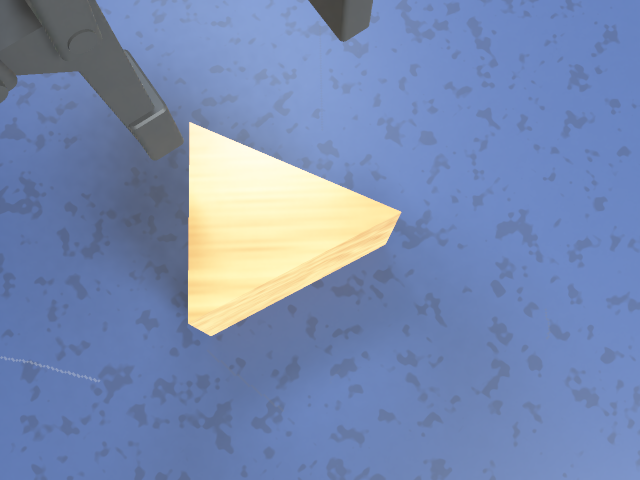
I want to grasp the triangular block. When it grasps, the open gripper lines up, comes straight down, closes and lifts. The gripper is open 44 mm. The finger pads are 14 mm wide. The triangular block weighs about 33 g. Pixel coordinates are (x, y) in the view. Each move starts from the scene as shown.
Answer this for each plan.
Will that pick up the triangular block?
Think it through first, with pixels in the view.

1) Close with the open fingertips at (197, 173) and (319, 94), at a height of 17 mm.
Way in: a finger hits the triangular block at (197, 173).
Answer: No.

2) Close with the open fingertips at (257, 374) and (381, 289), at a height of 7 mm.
Way in: clear.
Between the pads: nothing. They close 6 mm to the side of it.
Answer: No.
